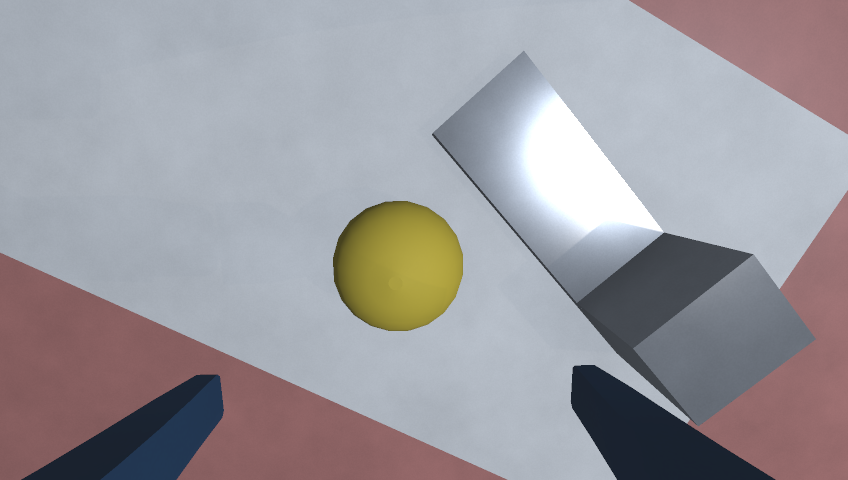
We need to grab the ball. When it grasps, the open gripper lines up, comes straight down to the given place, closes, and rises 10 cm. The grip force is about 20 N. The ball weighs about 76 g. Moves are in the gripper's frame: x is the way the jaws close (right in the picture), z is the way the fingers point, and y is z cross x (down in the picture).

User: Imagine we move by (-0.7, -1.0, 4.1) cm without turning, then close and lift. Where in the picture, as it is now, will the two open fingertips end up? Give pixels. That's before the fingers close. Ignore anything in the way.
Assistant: (252, 311) and (515, 305)

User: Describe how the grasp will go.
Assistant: The fingers miss it, and close on air.

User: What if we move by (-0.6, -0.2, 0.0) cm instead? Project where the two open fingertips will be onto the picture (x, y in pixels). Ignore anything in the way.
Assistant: (201, 387) and (552, 378)

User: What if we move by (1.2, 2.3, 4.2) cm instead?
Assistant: (305, 388) and (556, 382)

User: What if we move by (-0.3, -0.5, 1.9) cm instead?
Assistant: (238, 348) and (540, 341)

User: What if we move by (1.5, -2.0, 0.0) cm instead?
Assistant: (266, 329) and (625, 320)

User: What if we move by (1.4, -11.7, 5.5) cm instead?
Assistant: (297, 33) and (568, 31)

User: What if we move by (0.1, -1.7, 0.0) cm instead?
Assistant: (220, 339) and (579, 331)
